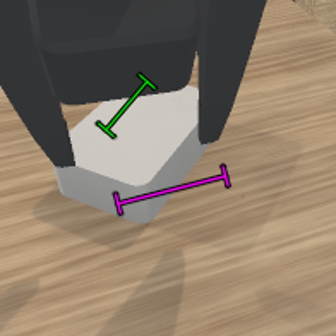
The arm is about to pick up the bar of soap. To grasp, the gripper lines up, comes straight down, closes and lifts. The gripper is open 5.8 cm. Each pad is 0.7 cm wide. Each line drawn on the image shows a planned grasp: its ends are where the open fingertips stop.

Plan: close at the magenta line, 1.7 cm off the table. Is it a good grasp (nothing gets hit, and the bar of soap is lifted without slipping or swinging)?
No
